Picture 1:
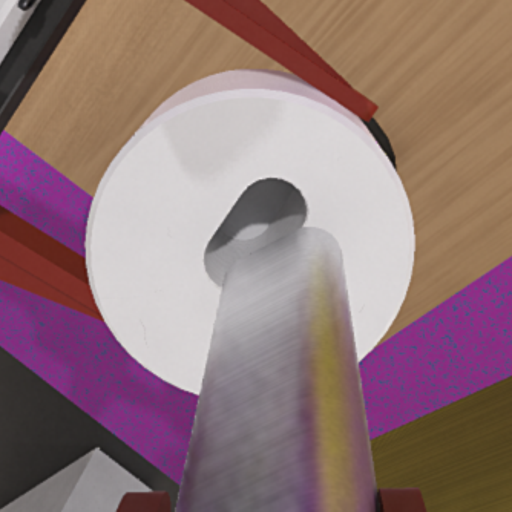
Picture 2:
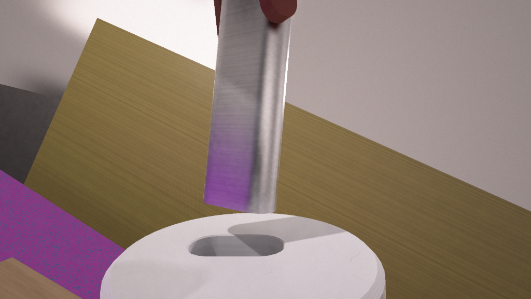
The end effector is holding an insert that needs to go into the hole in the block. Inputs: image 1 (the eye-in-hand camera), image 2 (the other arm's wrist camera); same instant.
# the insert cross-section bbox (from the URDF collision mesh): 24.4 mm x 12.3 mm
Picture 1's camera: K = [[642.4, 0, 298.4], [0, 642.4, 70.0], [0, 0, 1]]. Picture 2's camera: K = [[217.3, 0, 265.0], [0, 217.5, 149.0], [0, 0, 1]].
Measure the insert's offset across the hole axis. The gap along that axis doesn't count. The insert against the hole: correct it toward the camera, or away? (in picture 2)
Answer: toward the camera
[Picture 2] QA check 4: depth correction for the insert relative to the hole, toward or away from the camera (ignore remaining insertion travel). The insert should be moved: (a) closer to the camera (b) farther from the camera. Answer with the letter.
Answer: a
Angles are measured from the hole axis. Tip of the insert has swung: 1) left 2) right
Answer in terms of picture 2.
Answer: 1
